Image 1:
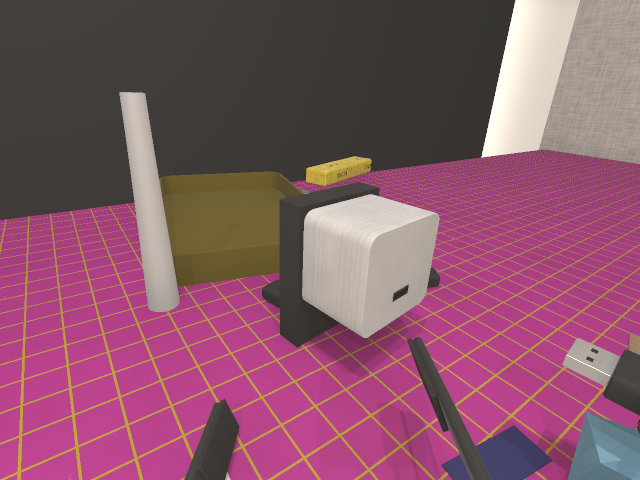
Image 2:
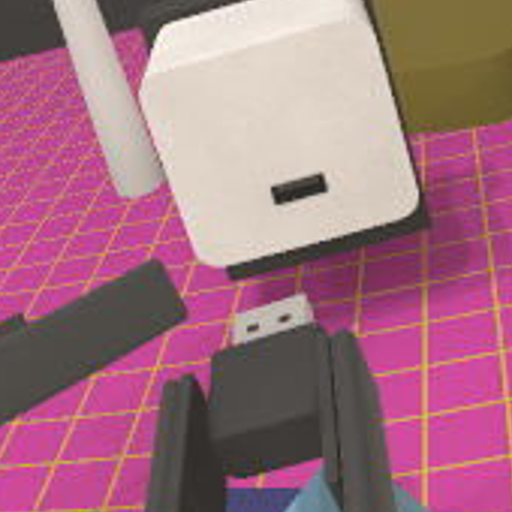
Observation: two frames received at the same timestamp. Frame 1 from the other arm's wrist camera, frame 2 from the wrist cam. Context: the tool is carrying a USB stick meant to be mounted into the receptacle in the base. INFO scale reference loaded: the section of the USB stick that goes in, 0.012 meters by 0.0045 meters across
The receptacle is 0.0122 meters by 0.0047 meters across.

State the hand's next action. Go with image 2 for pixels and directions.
Twist the USB stick 4° clockwise, as seen from its rear end. Shift the USB stick 6.0 mm right and 10.0 mm farther from the camera. Then push it straight in.
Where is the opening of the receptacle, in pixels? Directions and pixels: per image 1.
(400, 293)
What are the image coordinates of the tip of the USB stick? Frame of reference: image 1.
(569, 350)
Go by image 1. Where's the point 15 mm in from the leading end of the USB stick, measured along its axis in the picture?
(625, 377)
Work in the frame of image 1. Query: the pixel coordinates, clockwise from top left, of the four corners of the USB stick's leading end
(577, 337), (573, 347), (561, 365), (565, 354)
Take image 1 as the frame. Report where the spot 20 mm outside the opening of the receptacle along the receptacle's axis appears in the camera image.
(439, 311)
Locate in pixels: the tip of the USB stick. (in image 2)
(273, 314)
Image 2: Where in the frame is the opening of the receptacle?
(299, 189)
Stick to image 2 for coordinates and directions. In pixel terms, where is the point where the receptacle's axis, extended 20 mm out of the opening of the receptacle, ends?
(302, 230)
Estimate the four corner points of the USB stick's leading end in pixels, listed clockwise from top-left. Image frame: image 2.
(233, 314), (304, 292), (314, 313), (244, 335)
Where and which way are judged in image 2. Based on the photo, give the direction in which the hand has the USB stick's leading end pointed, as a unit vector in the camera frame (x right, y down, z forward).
[0.00, -0.28, 0.96]
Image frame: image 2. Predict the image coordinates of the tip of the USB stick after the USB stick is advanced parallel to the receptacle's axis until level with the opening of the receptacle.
(269, 150)
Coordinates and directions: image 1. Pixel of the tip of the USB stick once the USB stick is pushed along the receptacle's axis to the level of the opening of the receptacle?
(399, 274)
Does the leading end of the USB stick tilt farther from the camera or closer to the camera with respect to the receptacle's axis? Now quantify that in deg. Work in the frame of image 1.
0°
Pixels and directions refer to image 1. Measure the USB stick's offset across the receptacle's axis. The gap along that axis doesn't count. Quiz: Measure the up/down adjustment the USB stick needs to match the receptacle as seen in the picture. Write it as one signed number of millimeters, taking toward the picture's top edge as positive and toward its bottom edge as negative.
-7.5 mm
